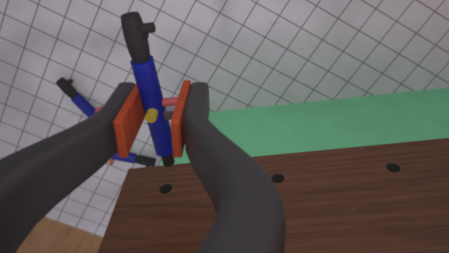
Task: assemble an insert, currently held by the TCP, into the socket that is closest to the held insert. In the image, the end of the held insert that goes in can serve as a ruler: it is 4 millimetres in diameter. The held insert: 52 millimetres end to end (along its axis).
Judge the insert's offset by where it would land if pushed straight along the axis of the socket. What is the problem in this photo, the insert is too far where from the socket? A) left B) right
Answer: B

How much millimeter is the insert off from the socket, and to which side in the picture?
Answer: 3.3 mm to the right
